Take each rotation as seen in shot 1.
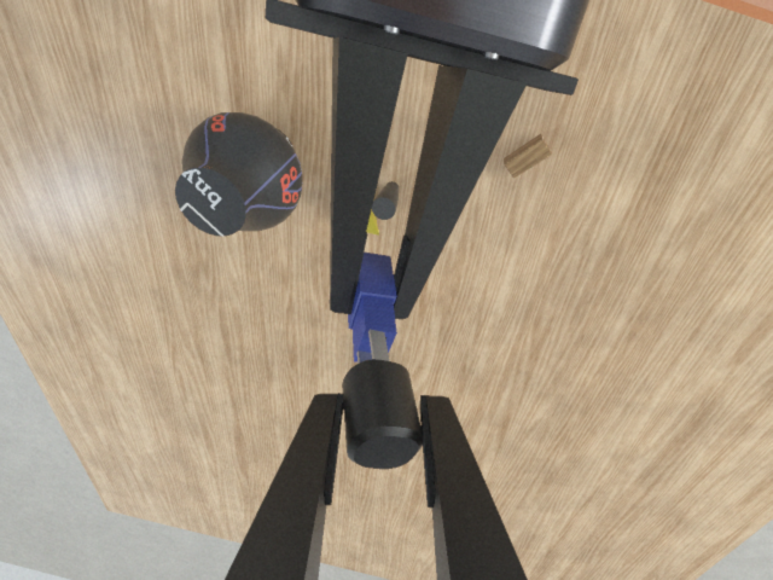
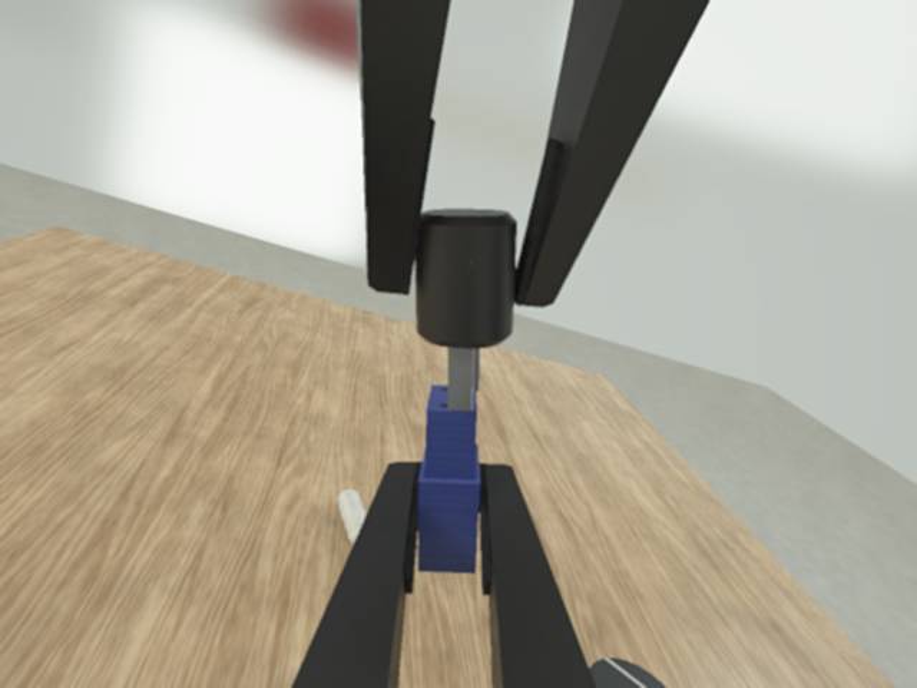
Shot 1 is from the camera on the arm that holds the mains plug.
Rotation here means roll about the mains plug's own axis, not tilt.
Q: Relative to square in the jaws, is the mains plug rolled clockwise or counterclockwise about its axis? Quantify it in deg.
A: Clockwise, 22°
